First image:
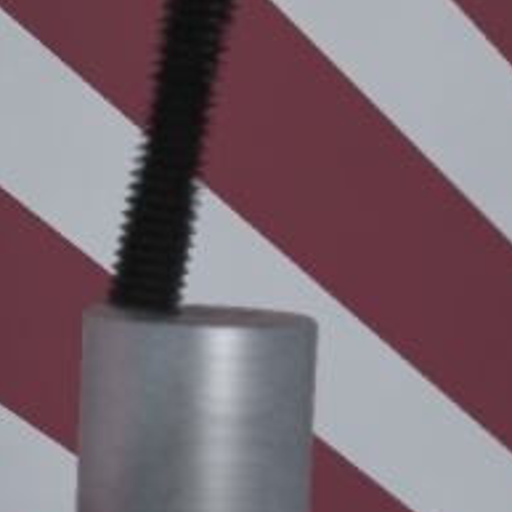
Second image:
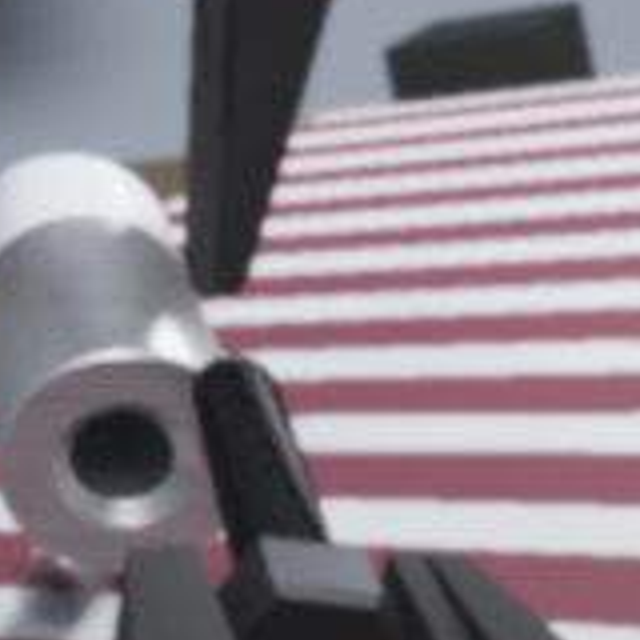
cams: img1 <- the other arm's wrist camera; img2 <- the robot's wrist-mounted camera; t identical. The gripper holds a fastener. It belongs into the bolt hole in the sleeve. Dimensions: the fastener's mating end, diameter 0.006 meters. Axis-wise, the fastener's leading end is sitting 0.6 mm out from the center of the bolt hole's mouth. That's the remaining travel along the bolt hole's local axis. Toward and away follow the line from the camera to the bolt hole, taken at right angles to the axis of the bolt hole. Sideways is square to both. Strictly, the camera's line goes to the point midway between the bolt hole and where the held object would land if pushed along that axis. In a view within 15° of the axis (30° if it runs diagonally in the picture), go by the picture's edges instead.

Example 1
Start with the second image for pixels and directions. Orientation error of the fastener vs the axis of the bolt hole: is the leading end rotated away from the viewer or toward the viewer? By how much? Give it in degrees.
9° away
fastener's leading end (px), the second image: (234, 392)
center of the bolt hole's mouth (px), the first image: (197, 311)
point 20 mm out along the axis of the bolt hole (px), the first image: (209, 70)
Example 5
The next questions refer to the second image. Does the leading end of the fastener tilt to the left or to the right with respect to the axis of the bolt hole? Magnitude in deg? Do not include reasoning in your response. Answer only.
3° right
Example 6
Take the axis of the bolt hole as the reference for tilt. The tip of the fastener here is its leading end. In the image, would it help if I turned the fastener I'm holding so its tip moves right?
No
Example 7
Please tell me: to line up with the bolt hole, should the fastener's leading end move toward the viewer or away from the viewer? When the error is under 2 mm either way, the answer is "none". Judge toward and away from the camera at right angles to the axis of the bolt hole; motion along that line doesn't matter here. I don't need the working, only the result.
away
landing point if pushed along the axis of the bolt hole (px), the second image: (232, 388)
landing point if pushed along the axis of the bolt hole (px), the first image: (141, 317)
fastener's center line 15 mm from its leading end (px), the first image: (178, 118)
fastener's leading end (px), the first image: (142, 310)
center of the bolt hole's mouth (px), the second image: (124, 466)
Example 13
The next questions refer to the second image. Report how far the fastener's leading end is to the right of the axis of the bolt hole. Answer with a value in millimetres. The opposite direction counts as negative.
9
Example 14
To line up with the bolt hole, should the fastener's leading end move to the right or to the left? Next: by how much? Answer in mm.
9 mm left
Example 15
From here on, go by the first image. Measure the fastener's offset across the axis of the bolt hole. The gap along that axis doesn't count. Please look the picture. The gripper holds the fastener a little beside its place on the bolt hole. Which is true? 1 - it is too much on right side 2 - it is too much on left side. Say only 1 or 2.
2
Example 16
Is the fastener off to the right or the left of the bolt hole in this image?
The left
